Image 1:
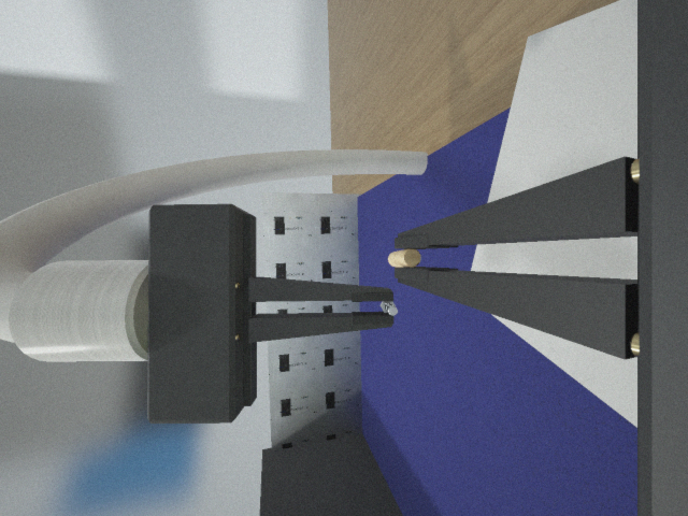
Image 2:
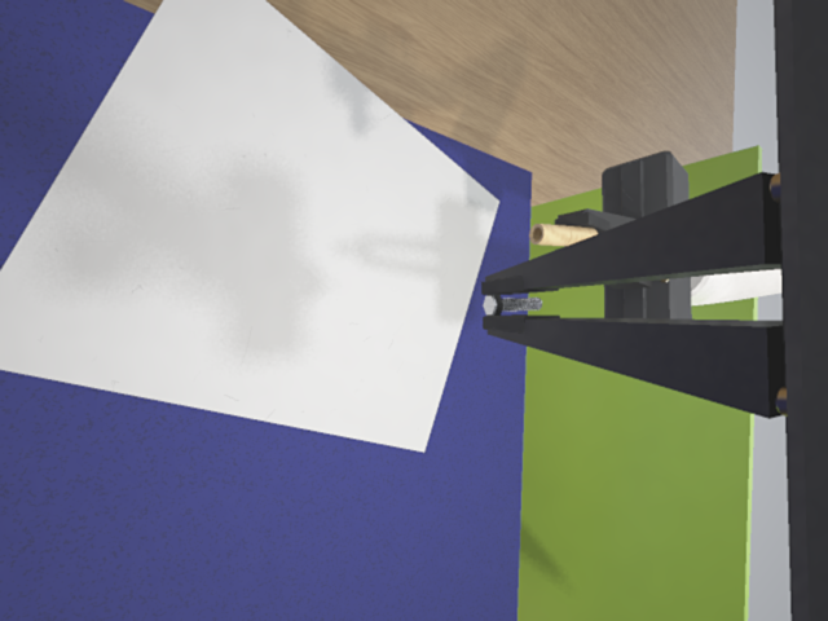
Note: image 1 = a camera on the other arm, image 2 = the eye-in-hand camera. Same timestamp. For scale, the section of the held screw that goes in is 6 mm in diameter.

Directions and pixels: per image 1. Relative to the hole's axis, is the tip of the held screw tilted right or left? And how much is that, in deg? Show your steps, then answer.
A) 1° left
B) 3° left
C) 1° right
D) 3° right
Tip at (393, 311)
20 mm back along its center line: (388, 306)
If it were straight, that would be at (387, 306)
The difference has a component of 1.6 px right
At about 1.38 px/mm, that's 1.6 / 1.38 = 1.2 mm
Its back end leans asin(1.2 / 20) = 3° that way, so its tip points left
Final answer: B
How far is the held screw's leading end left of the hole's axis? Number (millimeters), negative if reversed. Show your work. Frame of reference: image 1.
Tip at (393, 311), hole at (395, 259)
Gap along the axis ≈ 2.1 mm
Pushed straight in, it lands at (393, 311)
Its miss has a component of 2.2 px left
Scale that way ≈ 1.54 px/mm
Offset = 2.2 / 1.54 = 1.4 mm
Final answer: 1.4
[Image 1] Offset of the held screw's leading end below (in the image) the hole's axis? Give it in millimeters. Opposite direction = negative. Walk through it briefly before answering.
Tip at (393, 311), hole at (395, 259)
Gap along the axis ≈ 2.1 mm
Pushed straight in, it lands at (393, 311)
Its miss has a component of 52.4 px down in the image
Scale that way ≈ 1.56 px/mm
Offset = 52.4 / 1.56 = 33.6 mm
Final answer: 33.6
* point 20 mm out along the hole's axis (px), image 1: (389, 259)
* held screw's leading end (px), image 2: (538, 303)
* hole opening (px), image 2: (536, 234)
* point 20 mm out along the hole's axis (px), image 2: (502, 231)
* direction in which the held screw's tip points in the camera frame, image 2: [0.94, -0.04, 0.34]
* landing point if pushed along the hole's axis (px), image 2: (541, 303)
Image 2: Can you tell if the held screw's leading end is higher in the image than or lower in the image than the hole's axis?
lower
